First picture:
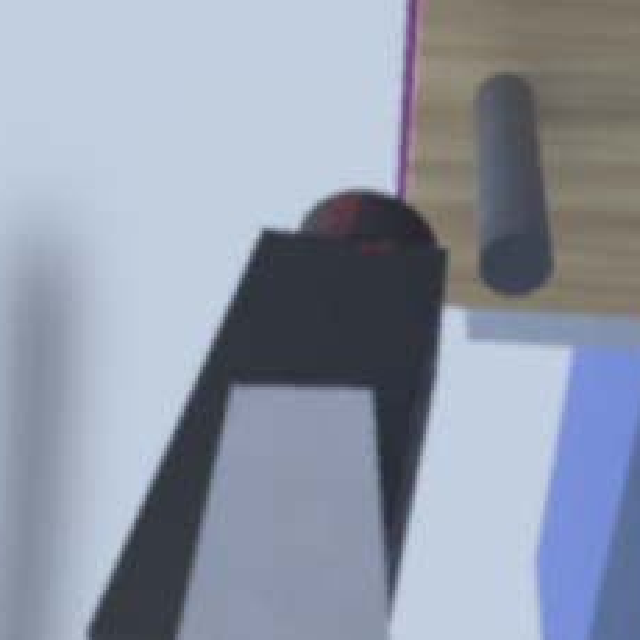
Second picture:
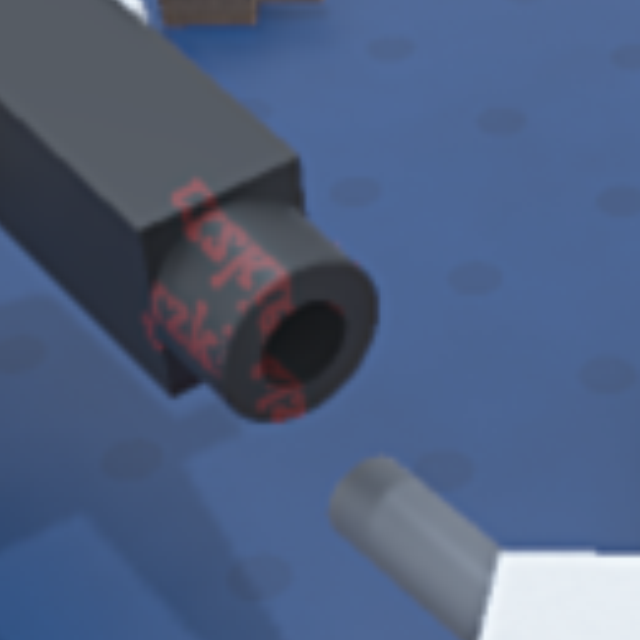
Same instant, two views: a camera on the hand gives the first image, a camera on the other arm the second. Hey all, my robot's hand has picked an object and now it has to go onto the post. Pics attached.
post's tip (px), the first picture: (515, 265)
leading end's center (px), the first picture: (367, 255)
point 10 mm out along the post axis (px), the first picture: (518, 306)
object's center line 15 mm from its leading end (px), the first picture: (348, 318)
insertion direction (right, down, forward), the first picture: [0.05, -0.66, 0.75]
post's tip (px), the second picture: (366, 496)
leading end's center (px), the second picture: (303, 345)
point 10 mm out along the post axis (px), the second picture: (312, 450)
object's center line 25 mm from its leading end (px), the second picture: (160, 212)
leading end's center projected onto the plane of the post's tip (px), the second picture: (323, 361)
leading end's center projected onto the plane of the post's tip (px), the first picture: (368, 241)

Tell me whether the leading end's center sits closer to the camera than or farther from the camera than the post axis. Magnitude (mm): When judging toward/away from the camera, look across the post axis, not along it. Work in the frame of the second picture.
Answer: 18.3 mm closer

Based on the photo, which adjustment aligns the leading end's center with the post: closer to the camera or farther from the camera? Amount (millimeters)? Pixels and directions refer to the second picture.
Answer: 18.3 mm farther

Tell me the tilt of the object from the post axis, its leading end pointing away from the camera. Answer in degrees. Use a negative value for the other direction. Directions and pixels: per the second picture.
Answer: 5

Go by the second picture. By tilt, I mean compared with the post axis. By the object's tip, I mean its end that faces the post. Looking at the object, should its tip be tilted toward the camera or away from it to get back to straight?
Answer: toward

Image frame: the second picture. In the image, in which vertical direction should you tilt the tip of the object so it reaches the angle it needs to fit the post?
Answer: Up

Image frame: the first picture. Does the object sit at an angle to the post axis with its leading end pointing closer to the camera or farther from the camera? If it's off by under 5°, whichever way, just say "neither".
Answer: neither
